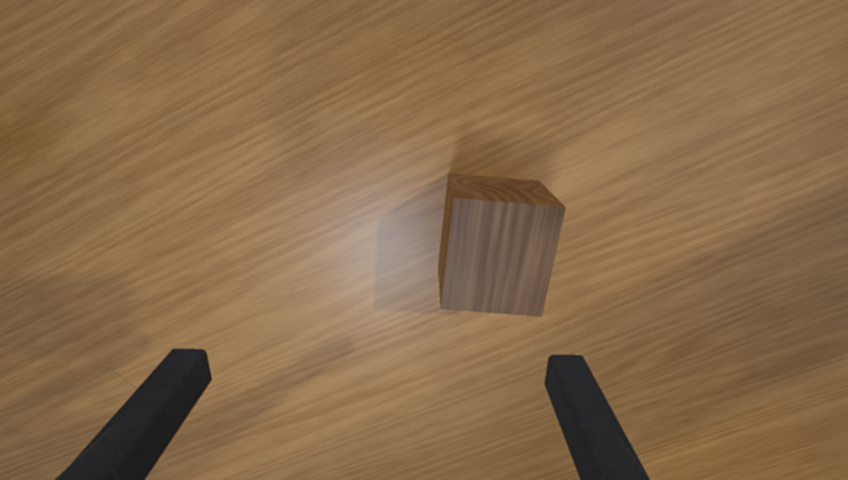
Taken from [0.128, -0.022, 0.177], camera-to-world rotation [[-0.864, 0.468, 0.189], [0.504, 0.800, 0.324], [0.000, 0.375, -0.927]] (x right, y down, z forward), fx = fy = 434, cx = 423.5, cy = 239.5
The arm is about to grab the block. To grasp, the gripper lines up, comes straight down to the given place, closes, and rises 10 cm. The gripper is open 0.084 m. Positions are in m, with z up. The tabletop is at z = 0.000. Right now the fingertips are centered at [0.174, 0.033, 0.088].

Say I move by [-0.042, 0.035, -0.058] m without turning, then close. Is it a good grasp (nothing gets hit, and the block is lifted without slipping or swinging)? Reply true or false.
true

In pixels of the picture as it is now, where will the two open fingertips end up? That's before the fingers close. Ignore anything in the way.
[425, 286] and [644, 290]

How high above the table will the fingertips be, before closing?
0.030 m
